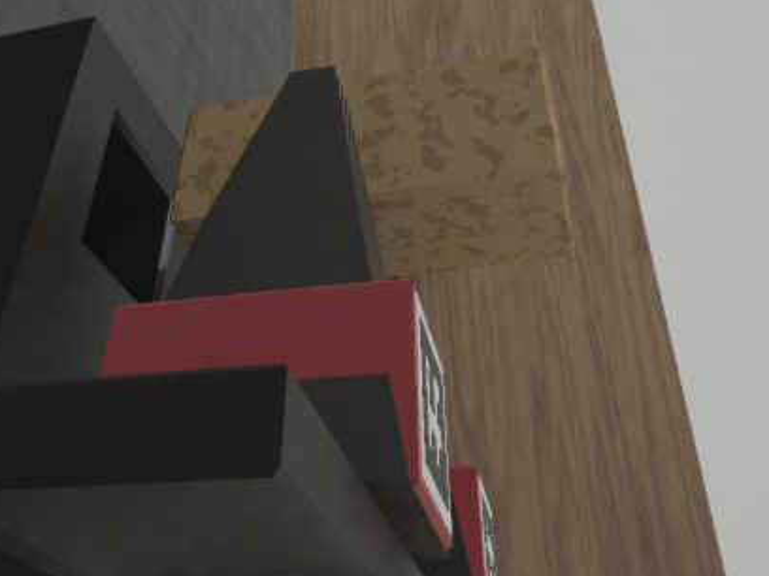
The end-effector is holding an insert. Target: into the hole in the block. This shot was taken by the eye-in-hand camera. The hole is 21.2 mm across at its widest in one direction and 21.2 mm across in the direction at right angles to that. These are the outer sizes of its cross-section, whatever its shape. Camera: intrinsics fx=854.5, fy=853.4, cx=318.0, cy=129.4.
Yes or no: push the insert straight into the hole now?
Yes. It's lined up and straight, so push it straight in.
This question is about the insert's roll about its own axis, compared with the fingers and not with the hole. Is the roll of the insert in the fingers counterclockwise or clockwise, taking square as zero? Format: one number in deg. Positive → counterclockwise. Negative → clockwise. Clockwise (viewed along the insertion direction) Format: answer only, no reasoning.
0
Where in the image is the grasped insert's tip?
(205, 203)
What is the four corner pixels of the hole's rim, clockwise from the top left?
(117, 117), (176, 199), (154, 315), (85, 238)
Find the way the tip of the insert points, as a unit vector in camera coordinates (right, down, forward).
[-0.96, 0.16, 0.24]
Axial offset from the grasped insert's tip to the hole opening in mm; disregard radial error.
11.0 mm
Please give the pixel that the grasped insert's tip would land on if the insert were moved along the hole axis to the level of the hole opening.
(136, 213)
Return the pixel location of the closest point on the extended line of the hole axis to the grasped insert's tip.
(205, 206)
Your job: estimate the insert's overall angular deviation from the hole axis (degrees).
0°
